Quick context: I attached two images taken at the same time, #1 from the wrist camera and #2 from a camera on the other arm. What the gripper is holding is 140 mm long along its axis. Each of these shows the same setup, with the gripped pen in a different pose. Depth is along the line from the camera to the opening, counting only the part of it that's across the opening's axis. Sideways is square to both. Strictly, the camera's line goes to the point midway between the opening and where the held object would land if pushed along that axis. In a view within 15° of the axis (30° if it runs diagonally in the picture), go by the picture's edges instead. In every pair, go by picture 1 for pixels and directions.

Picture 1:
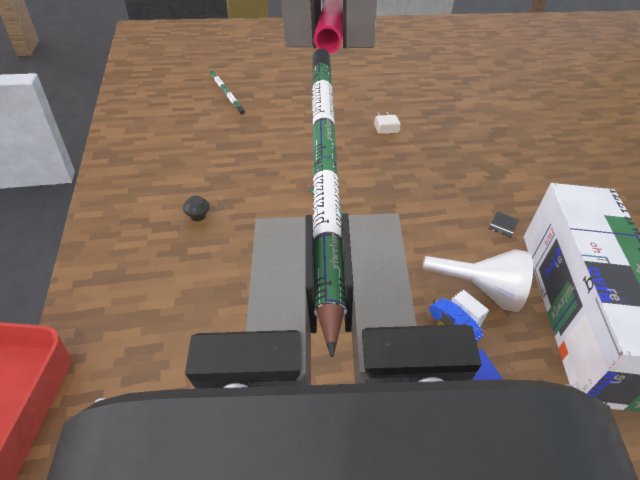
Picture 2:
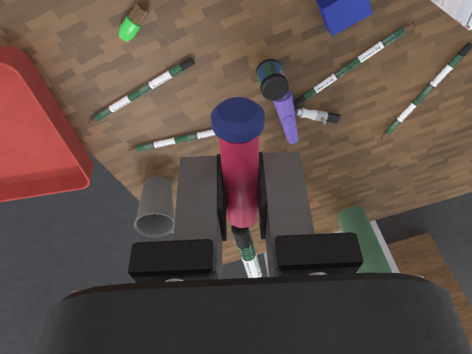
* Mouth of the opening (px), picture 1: [327, 39]

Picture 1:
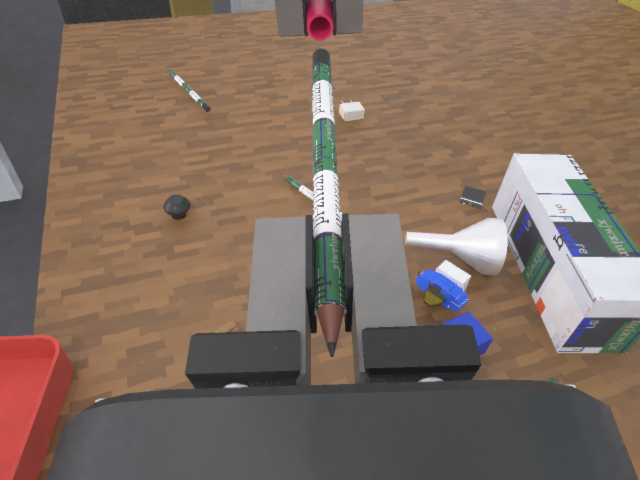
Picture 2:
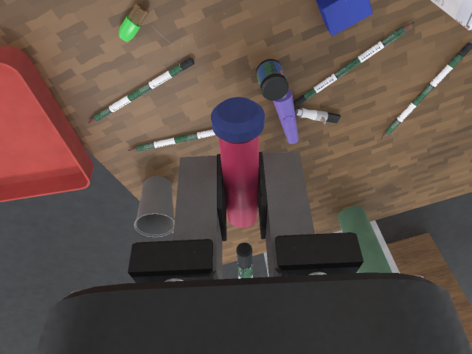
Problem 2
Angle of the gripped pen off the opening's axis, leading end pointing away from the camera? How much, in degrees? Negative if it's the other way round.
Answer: 0.0
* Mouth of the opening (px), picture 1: [320, 27]

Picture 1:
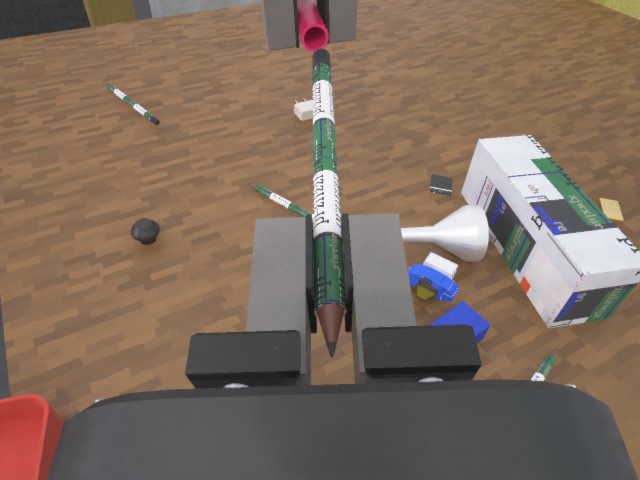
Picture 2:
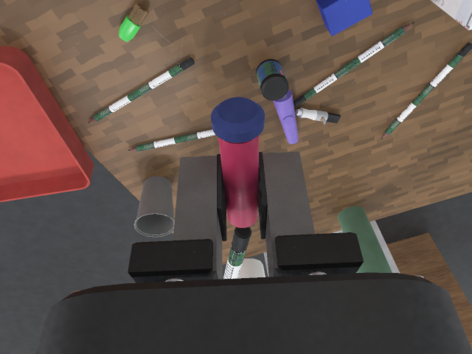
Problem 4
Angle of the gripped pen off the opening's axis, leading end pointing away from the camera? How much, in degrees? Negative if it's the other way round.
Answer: 4.3
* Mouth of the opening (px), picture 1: [314, 38]

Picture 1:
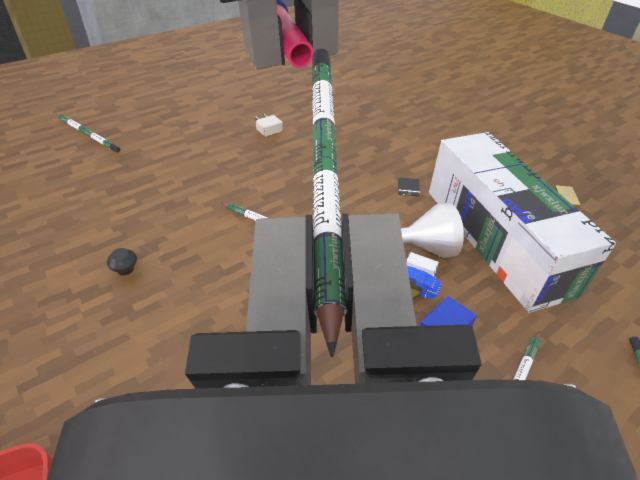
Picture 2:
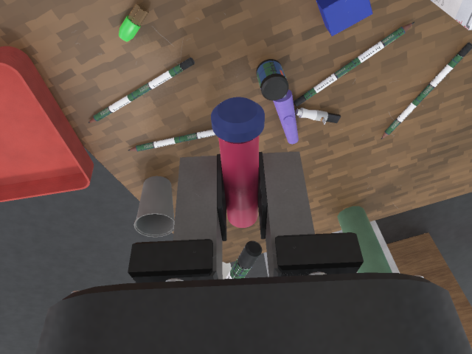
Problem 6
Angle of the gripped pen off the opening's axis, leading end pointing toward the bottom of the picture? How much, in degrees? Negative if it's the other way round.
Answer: -0.6
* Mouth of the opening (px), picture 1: [300, 54]

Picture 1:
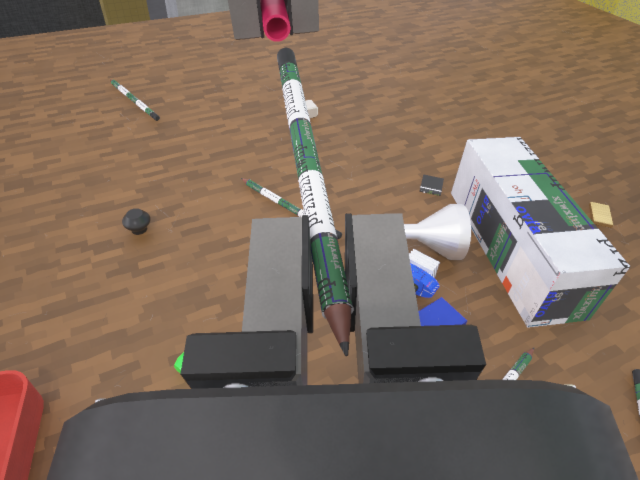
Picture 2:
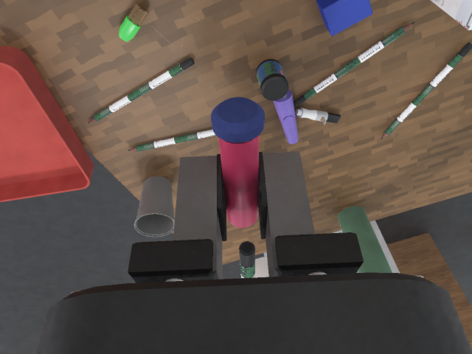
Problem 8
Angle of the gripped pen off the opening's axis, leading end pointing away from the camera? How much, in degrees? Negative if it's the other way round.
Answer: -0.3
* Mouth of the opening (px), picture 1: [277, 28]
